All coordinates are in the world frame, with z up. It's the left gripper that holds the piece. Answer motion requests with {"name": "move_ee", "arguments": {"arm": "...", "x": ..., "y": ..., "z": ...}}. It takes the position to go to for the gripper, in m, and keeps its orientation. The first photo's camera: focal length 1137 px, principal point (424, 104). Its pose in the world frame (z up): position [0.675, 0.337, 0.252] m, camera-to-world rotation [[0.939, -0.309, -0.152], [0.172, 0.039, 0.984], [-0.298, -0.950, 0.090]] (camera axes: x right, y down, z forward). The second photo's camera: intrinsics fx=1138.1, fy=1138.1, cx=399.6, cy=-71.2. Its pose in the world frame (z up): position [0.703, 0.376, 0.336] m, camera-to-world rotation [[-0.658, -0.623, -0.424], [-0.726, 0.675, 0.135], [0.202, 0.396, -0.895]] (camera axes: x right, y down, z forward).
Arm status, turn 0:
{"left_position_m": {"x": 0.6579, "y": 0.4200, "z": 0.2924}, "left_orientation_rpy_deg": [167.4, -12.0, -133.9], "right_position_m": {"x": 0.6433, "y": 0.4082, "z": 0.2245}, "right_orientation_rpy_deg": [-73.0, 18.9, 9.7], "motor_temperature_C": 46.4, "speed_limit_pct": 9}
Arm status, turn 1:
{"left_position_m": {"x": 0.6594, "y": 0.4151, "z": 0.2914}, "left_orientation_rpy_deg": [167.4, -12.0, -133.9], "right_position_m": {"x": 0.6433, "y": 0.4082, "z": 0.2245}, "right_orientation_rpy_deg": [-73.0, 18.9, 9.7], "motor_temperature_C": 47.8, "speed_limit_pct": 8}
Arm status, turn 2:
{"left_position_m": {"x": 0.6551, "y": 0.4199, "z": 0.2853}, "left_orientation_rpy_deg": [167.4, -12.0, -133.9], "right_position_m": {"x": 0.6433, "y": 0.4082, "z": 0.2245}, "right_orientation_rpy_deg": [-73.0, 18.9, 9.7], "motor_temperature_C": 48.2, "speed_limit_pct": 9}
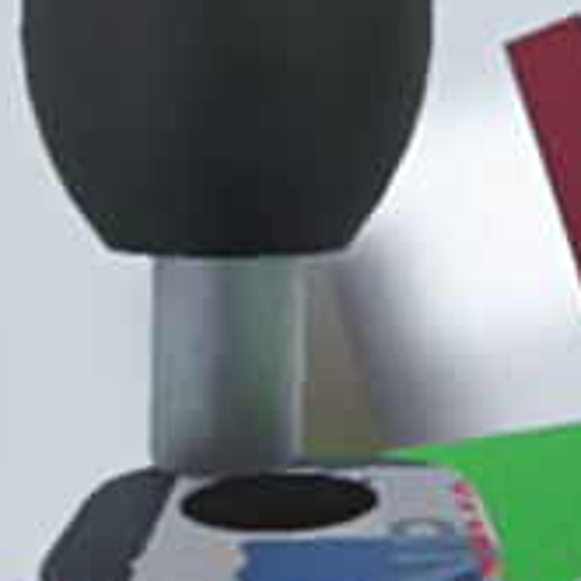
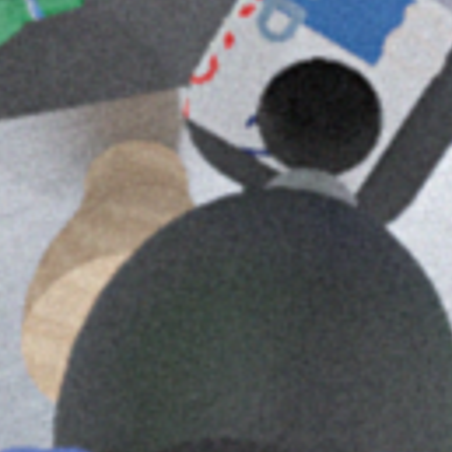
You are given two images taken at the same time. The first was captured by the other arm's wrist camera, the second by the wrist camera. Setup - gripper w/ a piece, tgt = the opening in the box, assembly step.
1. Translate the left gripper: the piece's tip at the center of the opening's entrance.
{"name": "move_ee", "arguments": {"arm": "left", "x": 0.6616, "y": 0.4114, "z": 0.2830}}
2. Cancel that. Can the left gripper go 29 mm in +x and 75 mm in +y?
{"name": "move_ee", "arguments": {"arm": "left", "x": 0.6841, "y": 0.4949, "z": 0.2853}}
